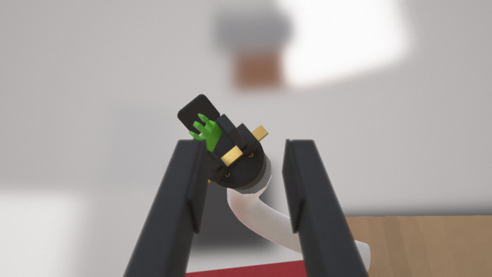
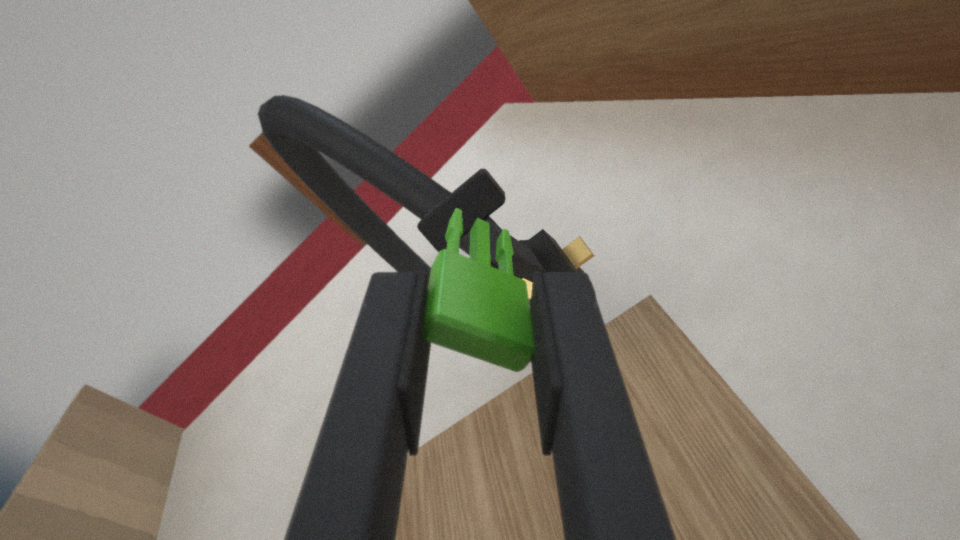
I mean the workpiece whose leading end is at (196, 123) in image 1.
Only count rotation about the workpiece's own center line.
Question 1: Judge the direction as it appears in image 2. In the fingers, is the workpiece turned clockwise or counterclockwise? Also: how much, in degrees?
clockwise, 26 deg
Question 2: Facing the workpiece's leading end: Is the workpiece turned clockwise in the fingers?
no
